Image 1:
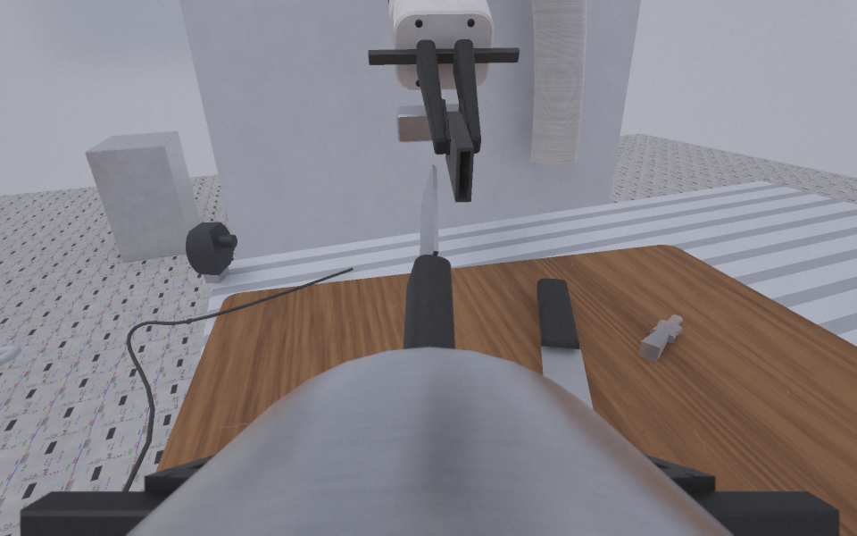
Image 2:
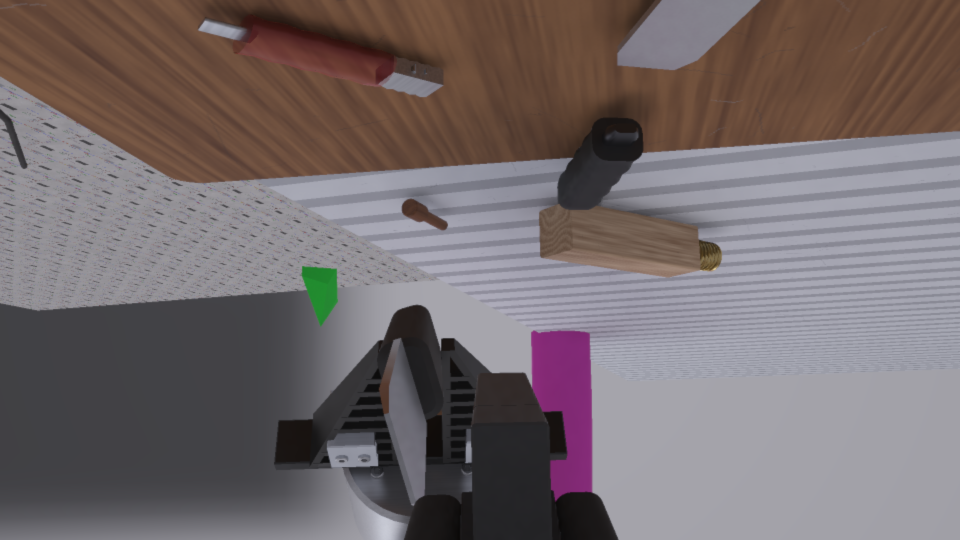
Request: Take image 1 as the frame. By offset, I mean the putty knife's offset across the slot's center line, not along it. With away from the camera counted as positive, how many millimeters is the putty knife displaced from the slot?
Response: -4.0 mm
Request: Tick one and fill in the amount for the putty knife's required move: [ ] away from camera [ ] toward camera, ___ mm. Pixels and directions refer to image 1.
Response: Away from camera, 4.0 mm
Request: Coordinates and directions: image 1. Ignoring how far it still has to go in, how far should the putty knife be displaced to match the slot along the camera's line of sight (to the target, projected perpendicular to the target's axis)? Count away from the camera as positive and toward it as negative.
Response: +4.0 mm
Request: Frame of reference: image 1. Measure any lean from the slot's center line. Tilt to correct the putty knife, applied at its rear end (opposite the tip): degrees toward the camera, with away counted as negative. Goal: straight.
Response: 4°
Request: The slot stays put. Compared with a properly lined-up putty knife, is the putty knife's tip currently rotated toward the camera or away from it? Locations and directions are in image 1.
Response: The tip is rotated 4° toward the camera.
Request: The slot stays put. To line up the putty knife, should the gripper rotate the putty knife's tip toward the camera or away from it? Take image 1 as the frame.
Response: Rotate the tip 4° away from the camera.
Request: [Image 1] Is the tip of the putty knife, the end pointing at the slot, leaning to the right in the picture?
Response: Yes
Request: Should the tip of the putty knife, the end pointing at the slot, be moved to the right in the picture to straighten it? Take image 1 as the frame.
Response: No
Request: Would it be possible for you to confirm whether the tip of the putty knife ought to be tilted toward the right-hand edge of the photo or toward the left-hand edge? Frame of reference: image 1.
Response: It ought to be tilted toward the left-hand edge.
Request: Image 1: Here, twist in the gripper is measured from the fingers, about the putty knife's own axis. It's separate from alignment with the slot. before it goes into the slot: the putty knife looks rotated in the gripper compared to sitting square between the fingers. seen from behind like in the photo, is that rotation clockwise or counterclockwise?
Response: clockwise
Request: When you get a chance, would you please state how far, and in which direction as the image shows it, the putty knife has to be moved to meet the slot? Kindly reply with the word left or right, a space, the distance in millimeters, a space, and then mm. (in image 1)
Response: right 17.8 mm
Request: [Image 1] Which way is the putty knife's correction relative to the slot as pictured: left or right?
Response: Right
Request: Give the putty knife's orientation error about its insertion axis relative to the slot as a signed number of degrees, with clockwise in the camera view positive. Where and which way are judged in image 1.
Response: 15°
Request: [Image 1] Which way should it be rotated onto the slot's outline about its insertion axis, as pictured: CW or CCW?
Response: CCW
